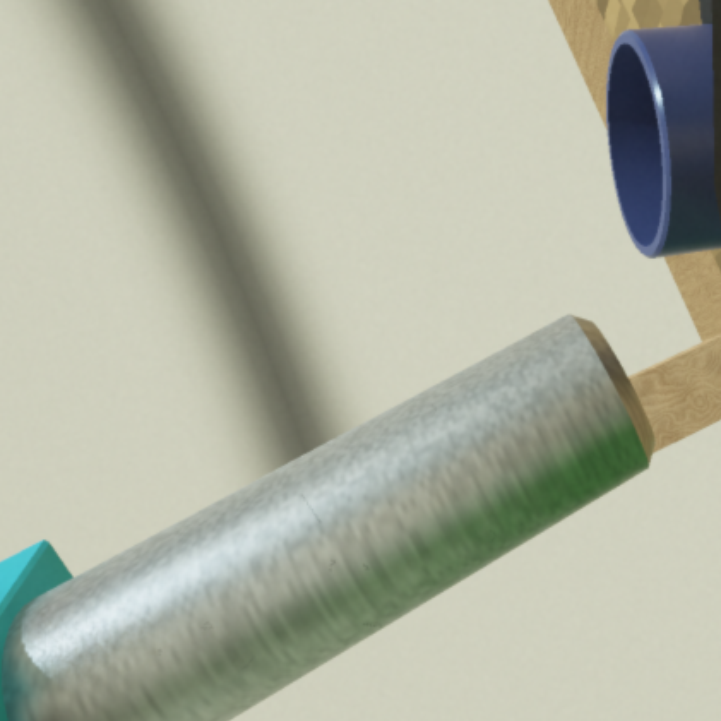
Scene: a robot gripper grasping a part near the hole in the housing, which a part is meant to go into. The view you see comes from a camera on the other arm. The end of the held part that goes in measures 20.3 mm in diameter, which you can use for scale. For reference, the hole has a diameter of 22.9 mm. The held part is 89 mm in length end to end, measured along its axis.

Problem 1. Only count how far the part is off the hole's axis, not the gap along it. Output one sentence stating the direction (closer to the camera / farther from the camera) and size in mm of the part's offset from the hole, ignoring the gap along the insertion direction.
The part is 11 mm farther from the camera.
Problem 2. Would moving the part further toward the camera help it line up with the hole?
Yes
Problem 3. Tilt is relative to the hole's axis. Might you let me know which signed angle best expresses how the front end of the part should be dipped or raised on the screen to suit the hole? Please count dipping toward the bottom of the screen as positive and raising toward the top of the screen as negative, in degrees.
+19.0°
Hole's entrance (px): (632, 145)
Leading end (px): (621, 381)
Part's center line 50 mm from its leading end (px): (206, 616)
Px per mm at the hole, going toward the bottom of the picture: 8.8
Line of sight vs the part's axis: 84.0 degrees
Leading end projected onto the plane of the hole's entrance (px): (644, 377)
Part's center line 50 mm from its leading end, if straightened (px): (159, 467)
